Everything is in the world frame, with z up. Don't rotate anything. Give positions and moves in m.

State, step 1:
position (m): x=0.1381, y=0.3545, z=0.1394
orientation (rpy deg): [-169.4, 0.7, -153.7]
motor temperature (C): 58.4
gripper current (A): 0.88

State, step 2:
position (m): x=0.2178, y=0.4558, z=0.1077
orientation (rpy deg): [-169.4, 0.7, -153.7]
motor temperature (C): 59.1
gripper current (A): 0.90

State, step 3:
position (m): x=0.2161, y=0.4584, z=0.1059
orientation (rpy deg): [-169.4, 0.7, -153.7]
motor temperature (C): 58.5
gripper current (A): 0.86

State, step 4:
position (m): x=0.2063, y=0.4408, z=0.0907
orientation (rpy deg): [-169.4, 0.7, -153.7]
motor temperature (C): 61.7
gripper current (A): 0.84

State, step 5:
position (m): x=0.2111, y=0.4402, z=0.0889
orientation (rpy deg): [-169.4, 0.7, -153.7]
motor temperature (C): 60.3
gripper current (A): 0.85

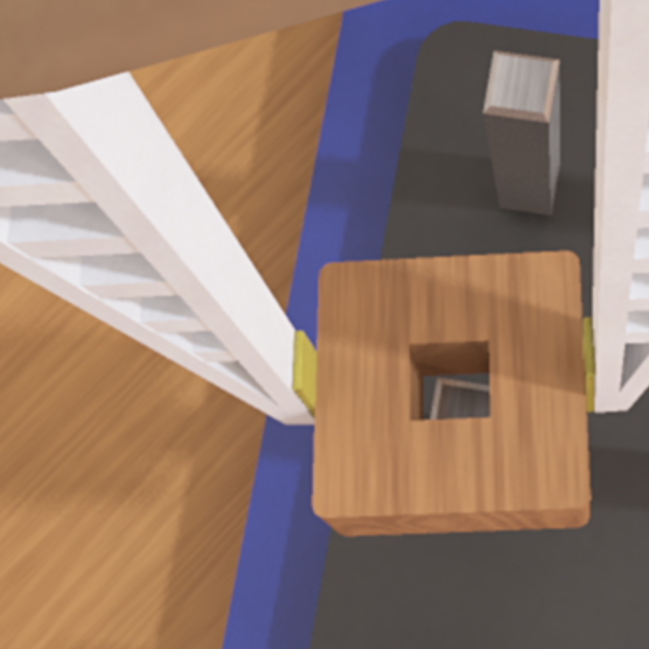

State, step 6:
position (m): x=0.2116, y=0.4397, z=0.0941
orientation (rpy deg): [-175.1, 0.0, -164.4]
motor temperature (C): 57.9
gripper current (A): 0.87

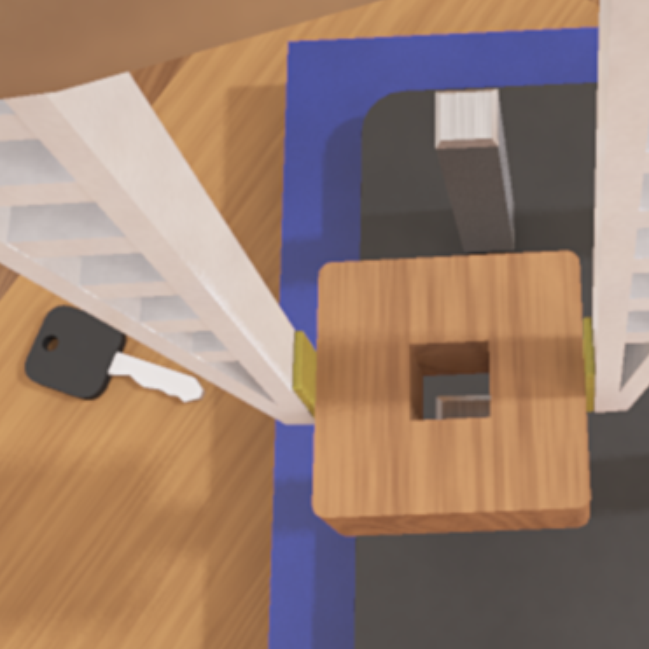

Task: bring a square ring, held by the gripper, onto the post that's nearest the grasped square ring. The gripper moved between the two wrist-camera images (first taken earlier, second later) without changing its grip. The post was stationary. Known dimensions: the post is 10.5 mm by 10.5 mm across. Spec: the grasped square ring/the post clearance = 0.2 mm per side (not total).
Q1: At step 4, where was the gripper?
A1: x=0.2063, y=0.4408, z=0.0907
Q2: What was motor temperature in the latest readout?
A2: 57.9 C
